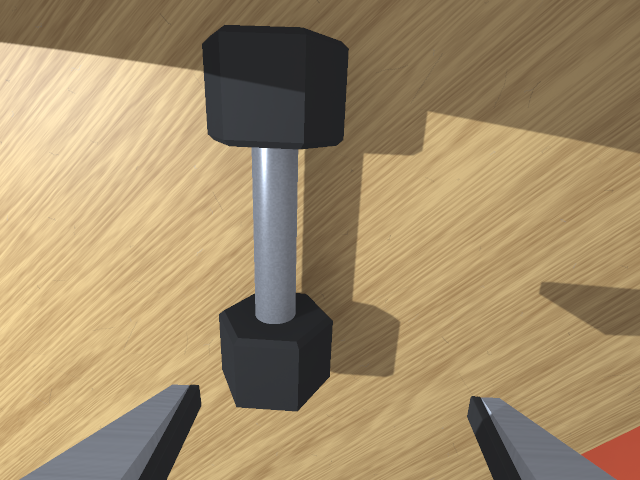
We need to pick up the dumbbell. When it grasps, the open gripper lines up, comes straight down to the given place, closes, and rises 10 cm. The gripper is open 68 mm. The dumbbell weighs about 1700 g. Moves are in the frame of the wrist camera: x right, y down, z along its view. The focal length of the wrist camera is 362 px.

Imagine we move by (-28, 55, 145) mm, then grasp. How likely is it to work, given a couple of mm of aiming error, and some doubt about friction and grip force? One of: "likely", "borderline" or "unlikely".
unlikely

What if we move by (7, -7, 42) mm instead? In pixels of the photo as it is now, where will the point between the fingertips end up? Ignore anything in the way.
(347, 330)

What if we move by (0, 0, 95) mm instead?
(326, 318)
